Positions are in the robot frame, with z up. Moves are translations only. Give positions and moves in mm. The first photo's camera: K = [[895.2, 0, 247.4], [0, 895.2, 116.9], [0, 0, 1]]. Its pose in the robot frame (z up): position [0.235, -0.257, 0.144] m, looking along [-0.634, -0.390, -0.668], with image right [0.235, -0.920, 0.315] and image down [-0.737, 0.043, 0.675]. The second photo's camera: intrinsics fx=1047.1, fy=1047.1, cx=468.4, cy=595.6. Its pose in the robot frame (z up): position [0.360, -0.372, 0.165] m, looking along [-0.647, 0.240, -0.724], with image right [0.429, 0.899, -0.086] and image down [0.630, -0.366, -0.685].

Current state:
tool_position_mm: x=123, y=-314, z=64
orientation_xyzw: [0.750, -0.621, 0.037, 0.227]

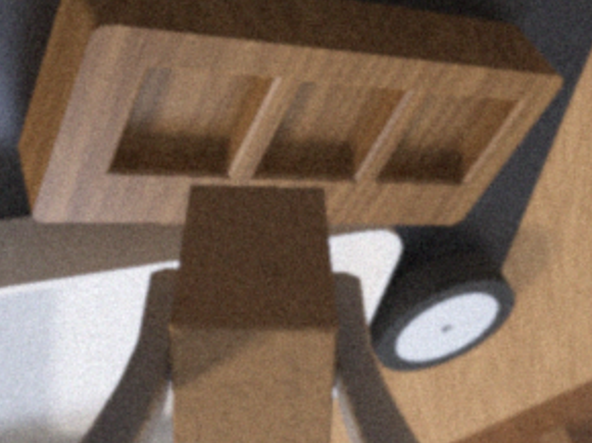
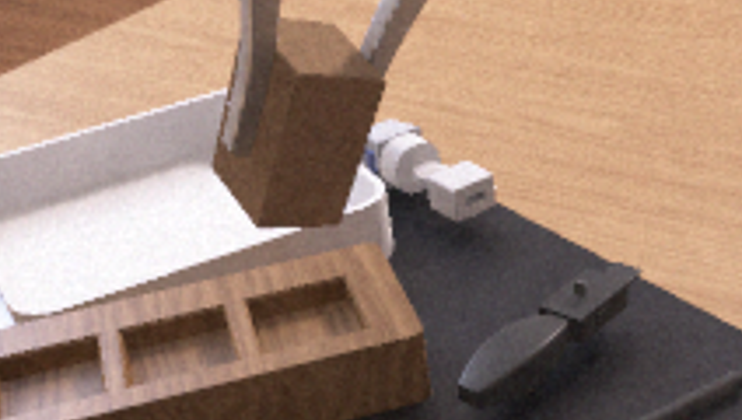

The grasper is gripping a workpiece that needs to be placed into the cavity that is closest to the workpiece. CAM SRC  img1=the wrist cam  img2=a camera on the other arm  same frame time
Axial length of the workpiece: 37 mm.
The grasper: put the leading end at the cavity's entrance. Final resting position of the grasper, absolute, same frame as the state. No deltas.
x=119, y=-313, z=31
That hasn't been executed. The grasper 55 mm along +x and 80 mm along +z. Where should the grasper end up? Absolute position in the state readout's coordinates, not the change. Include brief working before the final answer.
Now at x=123, y=-314, z=64
Move by x=55, y=0, z=80
x: 123 + 55 = 178
y: -314 + 0 = -314
z: 64 + 80 = 144
So: x=178, y=-314, z=144
